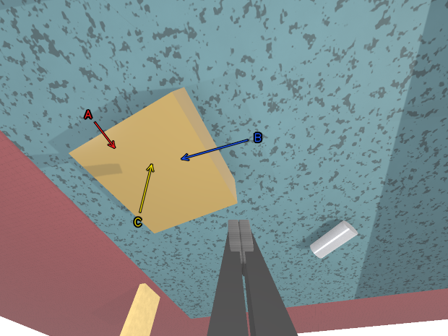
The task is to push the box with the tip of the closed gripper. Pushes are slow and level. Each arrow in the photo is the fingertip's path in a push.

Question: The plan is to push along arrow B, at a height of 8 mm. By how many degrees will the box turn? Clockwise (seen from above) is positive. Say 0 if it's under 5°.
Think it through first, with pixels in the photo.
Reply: The push goes from (247, 140) to (182, 158).
In the photo, it goes mostly left.
The center of mass is at (167, 168). Projected to the push's height, it's at (171, 161).
The push's line passes through the center of mass.
Pushing left, through the center of mass, slides it with almost no turn.
Answer: 0
